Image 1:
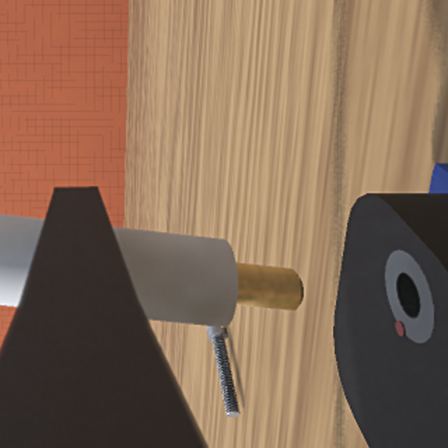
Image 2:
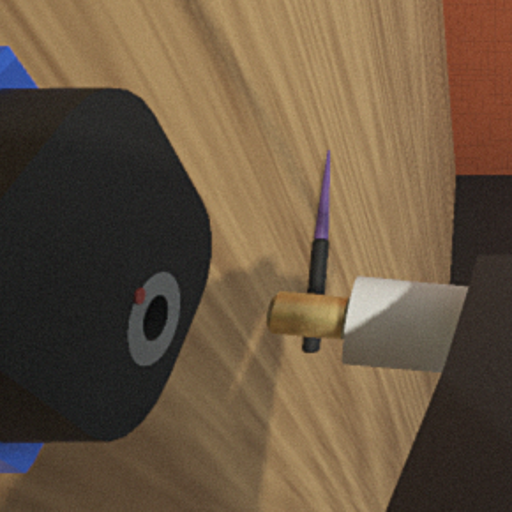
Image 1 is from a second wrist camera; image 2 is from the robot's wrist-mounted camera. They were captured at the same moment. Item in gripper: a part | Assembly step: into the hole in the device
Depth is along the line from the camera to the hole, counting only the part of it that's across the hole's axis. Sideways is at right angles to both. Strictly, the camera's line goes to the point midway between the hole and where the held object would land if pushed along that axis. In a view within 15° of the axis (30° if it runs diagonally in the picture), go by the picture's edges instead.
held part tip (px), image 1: (297, 289)
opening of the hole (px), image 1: (408, 295)
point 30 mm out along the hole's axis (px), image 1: (196, 296)
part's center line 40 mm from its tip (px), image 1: (19, 260)
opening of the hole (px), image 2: (155, 317)
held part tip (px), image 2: (270, 311)
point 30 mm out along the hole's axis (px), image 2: (375, 316)
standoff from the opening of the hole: 15 mm
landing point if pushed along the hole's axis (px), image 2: (159, 312)
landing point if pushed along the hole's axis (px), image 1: (405, 289)

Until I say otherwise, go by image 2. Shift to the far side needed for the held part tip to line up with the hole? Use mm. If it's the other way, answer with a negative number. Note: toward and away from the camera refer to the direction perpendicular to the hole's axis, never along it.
-1

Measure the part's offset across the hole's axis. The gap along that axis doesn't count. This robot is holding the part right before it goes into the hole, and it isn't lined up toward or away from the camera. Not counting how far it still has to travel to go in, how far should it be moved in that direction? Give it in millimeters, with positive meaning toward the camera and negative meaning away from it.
+1 mm

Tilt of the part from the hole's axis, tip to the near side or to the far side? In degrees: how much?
near side, 7.1°

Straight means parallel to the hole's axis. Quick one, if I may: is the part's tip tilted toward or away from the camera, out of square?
Toward

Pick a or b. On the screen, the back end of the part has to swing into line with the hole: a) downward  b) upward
b

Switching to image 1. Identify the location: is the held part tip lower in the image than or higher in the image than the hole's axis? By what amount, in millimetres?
higher, 1 mm

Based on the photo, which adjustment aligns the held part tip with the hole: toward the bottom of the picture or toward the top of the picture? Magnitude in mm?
down, 1 mm
